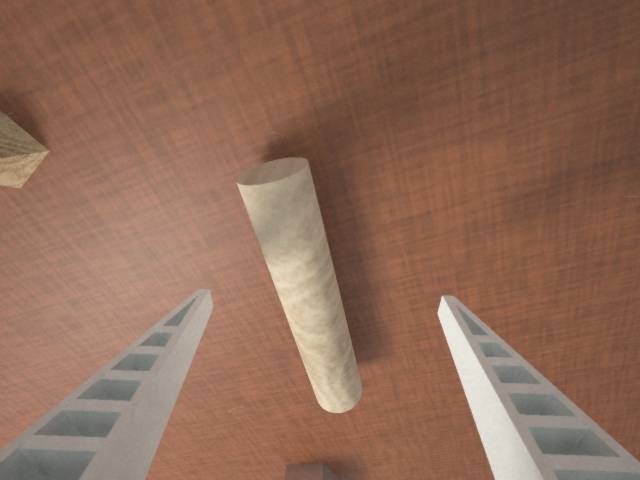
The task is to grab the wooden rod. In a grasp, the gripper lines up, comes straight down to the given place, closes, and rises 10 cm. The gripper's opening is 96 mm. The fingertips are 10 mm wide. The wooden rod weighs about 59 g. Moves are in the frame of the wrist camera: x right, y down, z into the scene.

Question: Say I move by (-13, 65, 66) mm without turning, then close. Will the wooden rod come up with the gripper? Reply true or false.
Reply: true

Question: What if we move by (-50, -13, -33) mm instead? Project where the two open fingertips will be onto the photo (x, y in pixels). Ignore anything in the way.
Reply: (18, 276) and (321, 284)

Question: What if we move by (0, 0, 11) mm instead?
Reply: (219, 293) and (430, 299)

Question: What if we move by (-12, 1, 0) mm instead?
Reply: (183, 299) and (411, 306)

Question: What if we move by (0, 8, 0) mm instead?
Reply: (211, 318) and (439, 324)

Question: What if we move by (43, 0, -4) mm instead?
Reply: (312, 299) and (549, 306)

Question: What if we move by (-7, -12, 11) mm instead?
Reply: (204, 267) and (415, 273)

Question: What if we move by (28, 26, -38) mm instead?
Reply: (260, 409) and (584, 420)
